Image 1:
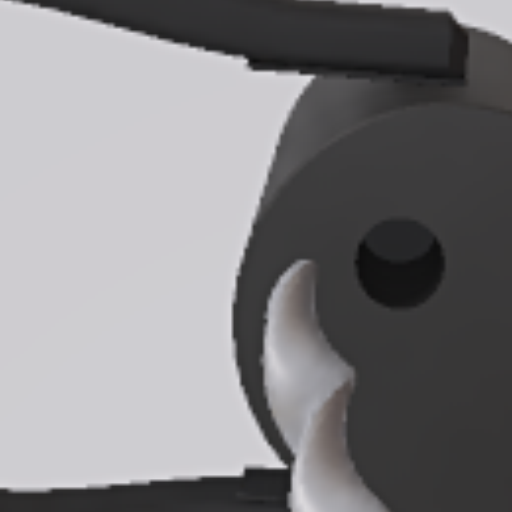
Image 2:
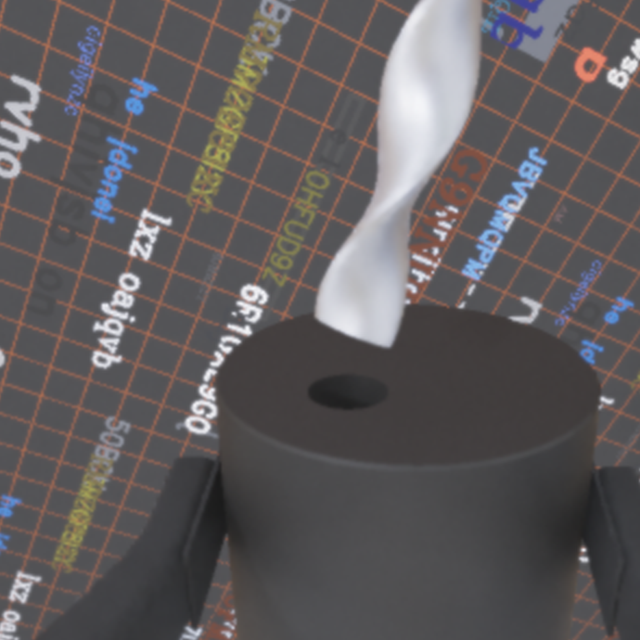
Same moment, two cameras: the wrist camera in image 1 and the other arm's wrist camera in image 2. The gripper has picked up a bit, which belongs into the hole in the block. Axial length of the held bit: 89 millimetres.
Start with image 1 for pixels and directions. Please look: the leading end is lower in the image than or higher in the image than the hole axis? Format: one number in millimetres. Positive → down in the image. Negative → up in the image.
0.3

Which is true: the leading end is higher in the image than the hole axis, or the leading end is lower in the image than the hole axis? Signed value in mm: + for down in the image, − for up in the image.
0.3

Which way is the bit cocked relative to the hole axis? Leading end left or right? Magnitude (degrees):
8.4 deg left

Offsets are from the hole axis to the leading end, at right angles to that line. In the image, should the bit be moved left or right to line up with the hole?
Right

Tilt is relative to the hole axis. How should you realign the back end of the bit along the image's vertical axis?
Tilt it up
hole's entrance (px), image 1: [399, 264]
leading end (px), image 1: [291, 295]
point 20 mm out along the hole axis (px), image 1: [401, 312]
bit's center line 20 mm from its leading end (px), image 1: [318, 414]
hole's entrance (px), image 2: [348, 391]
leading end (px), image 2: [352, 330]
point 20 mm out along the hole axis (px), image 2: [345, 218]
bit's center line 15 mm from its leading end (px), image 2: [399, 182]
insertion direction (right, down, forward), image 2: [-0.04, 0.85, 0.52]
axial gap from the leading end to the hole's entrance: 11.8 mm
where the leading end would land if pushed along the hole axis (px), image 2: [353, 435]
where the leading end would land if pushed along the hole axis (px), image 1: [297, 268]

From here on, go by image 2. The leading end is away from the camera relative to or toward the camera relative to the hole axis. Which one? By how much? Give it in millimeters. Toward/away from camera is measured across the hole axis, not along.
10.6 mm toward
